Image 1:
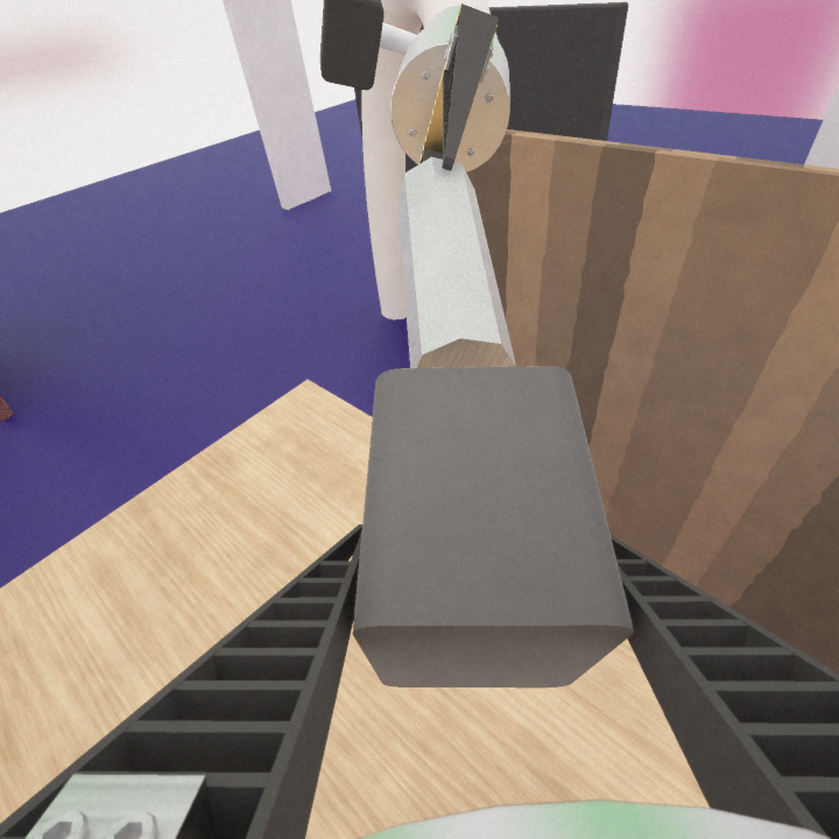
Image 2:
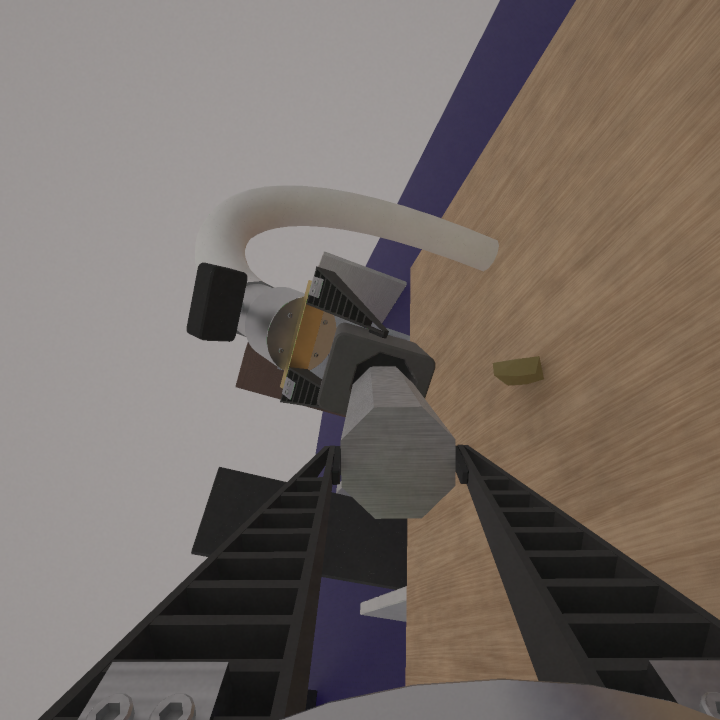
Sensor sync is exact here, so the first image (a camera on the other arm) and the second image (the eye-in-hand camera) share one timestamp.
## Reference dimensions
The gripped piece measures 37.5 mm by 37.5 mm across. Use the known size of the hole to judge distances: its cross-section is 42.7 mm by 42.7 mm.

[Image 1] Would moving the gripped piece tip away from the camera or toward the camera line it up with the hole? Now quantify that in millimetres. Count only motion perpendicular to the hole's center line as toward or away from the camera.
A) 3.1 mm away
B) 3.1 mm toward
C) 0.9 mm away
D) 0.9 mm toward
A
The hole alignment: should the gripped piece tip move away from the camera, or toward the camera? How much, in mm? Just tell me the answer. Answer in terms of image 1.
3.1 mm away
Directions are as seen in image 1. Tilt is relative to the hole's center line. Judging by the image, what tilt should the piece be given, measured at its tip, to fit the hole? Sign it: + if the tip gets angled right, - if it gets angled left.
-4°
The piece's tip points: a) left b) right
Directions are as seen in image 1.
b
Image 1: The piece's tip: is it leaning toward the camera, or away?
away
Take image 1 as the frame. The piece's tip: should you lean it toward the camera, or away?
toward
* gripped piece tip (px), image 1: [463, 374]
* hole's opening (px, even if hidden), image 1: [467, 446]
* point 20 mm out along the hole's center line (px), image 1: [464, 401]
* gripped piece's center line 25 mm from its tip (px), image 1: [456, 326]
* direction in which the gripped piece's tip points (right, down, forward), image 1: [0.07, 0.83, -0.56]
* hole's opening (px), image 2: [383, 385]
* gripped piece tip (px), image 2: [383, 396]
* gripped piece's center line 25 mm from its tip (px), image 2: [385, 404]
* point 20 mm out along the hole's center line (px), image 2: [386, 393]
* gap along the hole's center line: 31.3 mm
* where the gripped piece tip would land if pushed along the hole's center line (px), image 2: [379, 384]
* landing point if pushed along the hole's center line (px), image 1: [467, 441]
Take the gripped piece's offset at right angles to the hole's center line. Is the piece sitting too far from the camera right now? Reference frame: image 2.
No
